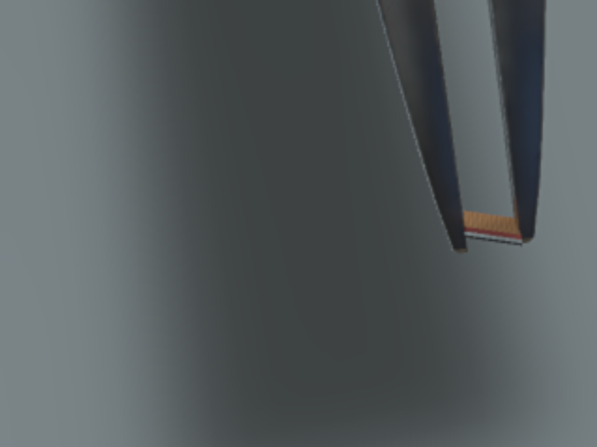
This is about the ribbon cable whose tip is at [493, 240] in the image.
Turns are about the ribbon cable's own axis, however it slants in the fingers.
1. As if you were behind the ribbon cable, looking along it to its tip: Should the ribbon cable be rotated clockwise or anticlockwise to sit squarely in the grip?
clockwise
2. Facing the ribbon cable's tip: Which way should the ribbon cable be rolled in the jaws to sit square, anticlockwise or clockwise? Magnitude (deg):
anticlockwise, 18°
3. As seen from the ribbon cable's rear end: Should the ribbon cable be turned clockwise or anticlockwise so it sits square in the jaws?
clockwise
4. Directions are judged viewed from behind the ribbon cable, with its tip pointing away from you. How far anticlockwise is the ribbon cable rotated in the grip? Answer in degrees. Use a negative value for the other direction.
18
